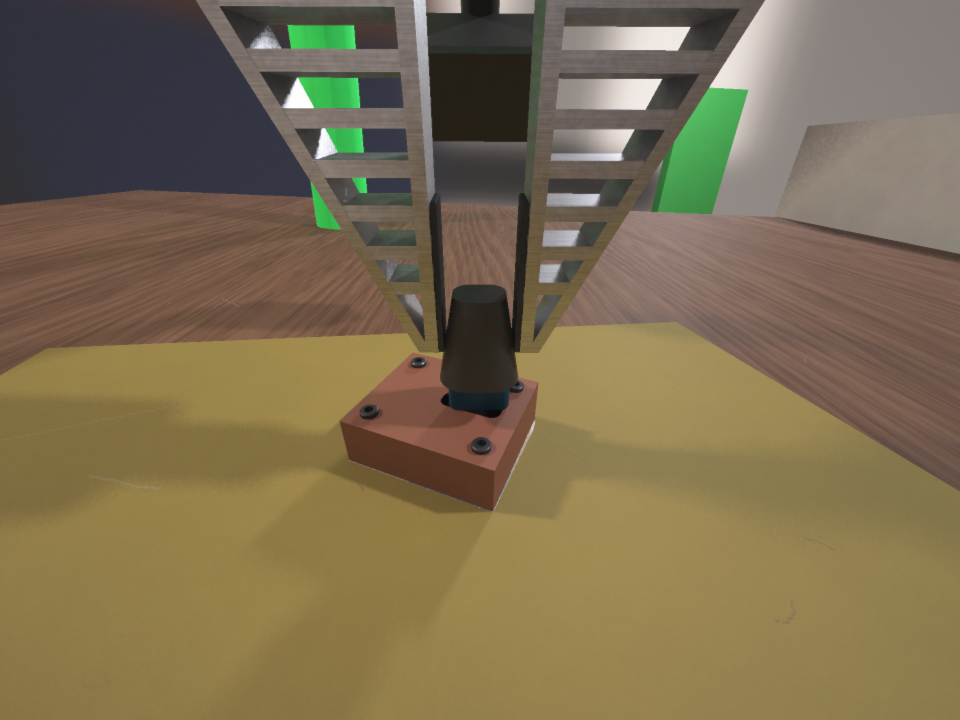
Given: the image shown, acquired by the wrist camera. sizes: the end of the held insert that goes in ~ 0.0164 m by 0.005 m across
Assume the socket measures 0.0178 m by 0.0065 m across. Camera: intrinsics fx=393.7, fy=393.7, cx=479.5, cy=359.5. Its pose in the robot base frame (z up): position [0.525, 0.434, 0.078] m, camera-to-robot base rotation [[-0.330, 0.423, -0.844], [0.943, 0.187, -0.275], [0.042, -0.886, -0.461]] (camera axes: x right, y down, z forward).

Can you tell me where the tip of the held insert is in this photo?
(479, 404)

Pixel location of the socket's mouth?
(471, 404)

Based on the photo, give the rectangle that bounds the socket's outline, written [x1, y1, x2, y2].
[437, 390, 505, 420]

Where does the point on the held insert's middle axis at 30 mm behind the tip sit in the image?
(479, 305)

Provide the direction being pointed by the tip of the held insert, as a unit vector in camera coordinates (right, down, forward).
[0.00, 0.84, 0.54]

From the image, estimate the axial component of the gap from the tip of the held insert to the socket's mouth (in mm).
0.1 mm

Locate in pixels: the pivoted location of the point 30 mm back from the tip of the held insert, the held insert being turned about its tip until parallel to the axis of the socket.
(479, 305)

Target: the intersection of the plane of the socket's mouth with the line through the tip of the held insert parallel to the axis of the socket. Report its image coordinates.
(479, 404)

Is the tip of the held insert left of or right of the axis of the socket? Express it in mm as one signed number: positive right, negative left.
2.1

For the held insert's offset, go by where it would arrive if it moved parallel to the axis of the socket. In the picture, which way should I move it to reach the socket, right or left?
left

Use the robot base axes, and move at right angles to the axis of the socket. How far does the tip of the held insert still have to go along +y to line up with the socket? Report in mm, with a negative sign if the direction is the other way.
-2.1

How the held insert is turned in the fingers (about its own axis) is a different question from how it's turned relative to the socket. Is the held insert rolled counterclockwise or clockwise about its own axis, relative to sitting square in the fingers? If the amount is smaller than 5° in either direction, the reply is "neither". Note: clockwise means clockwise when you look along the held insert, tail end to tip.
neither

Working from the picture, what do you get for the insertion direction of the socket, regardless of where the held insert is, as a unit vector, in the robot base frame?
[-0.10, 0.01, -1.00]

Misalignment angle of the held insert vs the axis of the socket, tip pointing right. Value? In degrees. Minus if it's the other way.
0

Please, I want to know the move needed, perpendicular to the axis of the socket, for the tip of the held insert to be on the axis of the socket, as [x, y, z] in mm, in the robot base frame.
[0.6, -2.1, -0.1]

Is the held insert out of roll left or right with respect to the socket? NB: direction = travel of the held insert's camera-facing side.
Right

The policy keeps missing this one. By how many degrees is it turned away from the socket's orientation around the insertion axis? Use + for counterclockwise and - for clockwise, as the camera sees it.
23°

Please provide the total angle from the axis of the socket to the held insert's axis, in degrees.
0°
